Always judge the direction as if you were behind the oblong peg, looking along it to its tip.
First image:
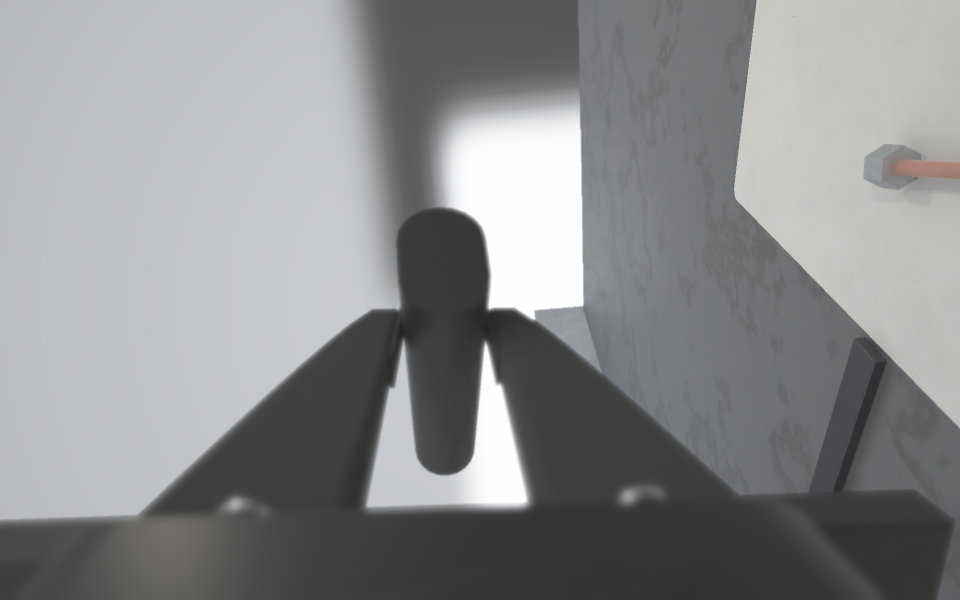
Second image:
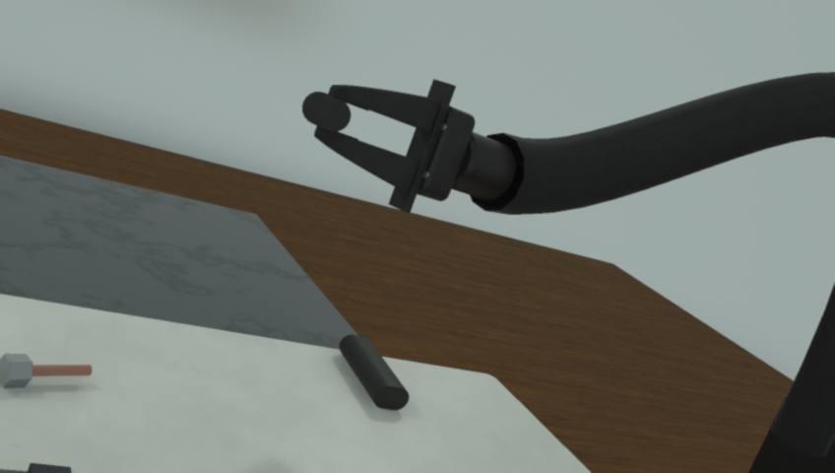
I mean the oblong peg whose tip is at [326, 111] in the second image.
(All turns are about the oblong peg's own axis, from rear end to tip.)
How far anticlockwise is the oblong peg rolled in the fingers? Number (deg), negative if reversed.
3.5
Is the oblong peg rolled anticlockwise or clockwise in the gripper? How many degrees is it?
Anticlockwise, 3.5 degrees
